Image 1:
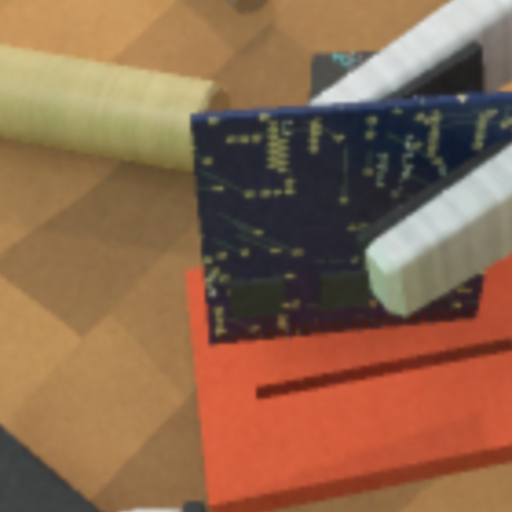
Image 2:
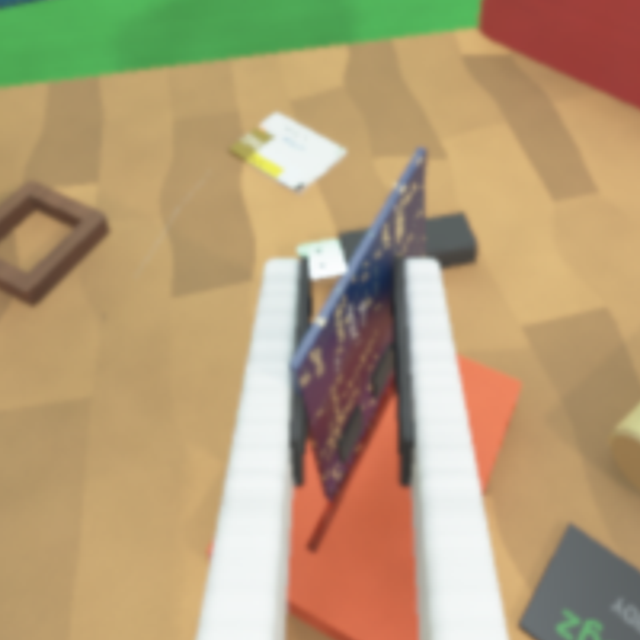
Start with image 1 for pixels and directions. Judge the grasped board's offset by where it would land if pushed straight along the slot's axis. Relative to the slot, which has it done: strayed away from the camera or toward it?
away
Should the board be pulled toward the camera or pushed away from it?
pulled
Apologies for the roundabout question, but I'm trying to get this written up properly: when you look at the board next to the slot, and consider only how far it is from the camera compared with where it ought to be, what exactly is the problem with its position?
It's too far from the camera
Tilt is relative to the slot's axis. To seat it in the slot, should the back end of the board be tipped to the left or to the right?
left
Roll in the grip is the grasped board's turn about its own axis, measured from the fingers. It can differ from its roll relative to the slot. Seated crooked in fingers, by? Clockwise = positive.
+28°
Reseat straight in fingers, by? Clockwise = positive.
-28°
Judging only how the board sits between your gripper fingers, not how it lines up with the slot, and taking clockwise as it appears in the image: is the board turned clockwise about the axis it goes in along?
Yes
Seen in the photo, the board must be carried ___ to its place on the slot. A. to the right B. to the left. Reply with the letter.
A
